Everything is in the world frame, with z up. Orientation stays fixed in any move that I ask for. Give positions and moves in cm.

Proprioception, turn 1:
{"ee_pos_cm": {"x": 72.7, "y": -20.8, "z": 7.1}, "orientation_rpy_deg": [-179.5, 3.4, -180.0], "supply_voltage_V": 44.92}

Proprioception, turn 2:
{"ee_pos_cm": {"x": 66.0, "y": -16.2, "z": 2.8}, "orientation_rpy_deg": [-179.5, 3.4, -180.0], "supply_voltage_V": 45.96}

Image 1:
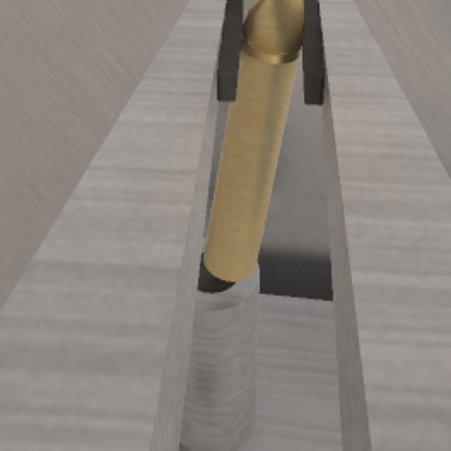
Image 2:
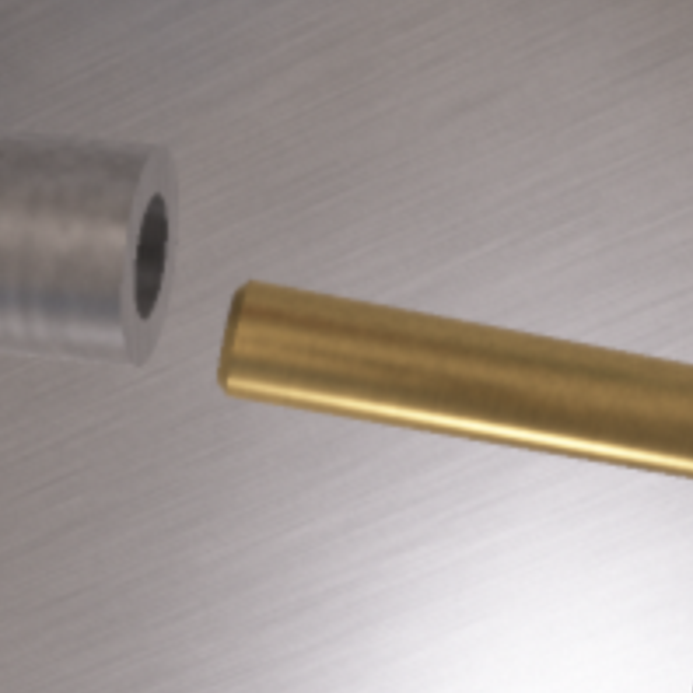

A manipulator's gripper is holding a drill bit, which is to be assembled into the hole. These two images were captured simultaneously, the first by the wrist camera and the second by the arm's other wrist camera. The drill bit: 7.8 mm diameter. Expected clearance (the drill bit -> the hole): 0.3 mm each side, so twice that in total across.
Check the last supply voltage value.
45.96 V
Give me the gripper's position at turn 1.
{"x": 72.7, "y": -20.8, "z": 7.1}
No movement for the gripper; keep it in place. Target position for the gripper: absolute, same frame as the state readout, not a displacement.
{"x": 66.0, "y": -16.2, "z": 2.8}
